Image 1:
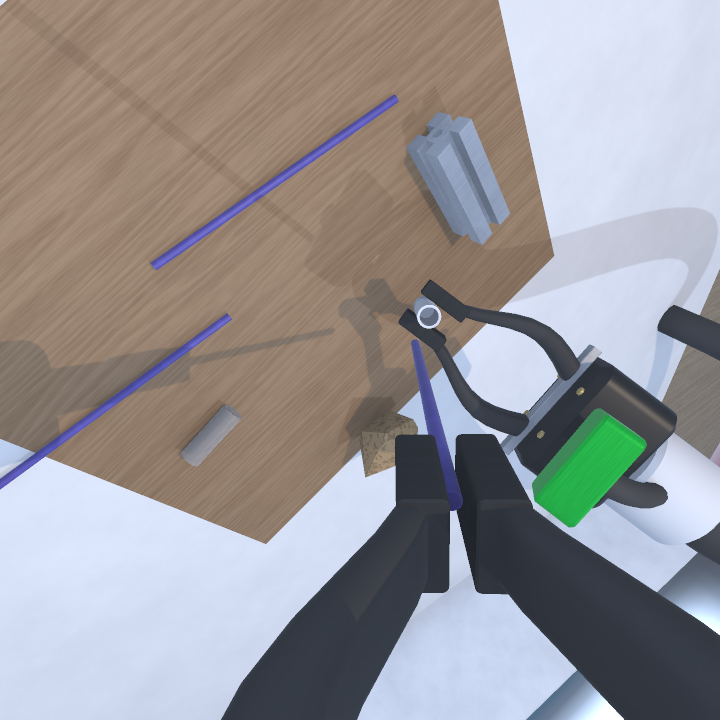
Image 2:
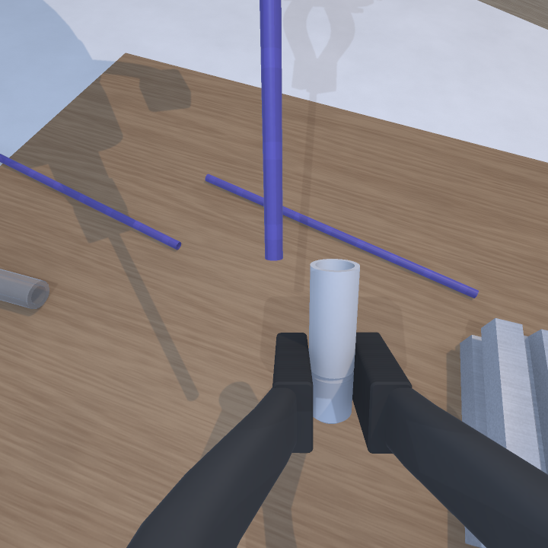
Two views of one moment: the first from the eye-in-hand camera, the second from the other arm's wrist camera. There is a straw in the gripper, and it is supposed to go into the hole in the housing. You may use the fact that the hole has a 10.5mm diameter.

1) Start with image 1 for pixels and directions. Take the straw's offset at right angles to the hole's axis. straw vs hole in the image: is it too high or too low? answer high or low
low
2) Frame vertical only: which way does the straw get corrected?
Toward the top
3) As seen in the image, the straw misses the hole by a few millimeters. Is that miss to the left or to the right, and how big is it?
To the left, 7.5 mm
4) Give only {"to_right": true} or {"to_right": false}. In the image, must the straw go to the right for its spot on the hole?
{"to_right": true}
